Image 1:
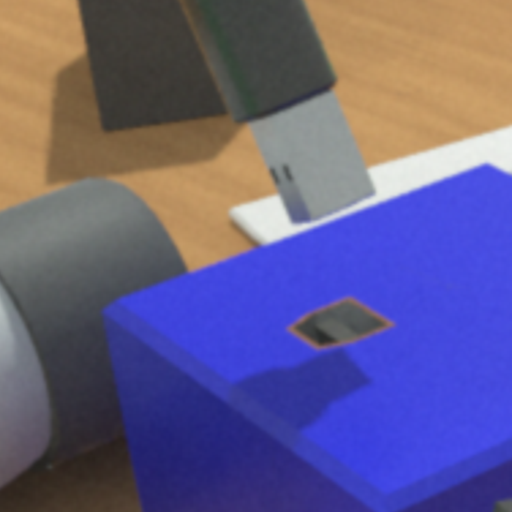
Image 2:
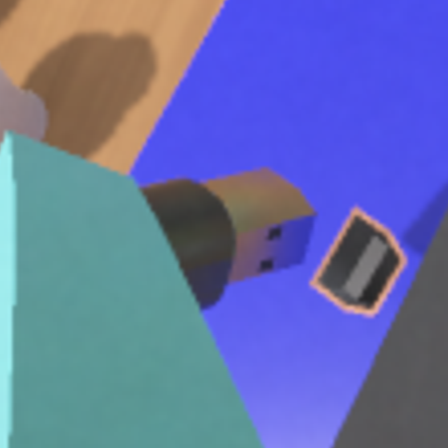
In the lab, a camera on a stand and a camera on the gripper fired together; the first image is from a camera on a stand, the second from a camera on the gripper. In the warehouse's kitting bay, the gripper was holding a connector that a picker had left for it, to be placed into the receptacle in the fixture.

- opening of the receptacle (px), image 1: [337, 325]
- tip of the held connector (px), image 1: [332, 210]
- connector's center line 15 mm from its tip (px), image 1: [275, 78]
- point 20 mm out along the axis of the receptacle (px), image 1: [311, 155]
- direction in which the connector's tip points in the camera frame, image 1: [0.37, 0.92, 0.14]
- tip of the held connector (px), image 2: [285, 219]
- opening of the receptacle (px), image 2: [361, 266]
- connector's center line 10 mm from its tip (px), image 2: [211, 238]
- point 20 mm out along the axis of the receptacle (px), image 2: [241, 225]
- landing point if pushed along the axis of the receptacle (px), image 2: [366, 248]
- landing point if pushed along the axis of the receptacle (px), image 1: [350, 329]

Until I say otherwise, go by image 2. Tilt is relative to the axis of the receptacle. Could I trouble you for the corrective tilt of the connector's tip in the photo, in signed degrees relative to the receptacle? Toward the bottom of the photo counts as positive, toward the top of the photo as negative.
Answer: +23°

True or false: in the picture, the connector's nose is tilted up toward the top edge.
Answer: True

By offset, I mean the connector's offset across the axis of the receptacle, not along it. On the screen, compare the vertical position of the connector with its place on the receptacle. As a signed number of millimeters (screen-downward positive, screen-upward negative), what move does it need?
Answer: +2 mm

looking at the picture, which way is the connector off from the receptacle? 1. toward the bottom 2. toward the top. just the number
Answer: 2
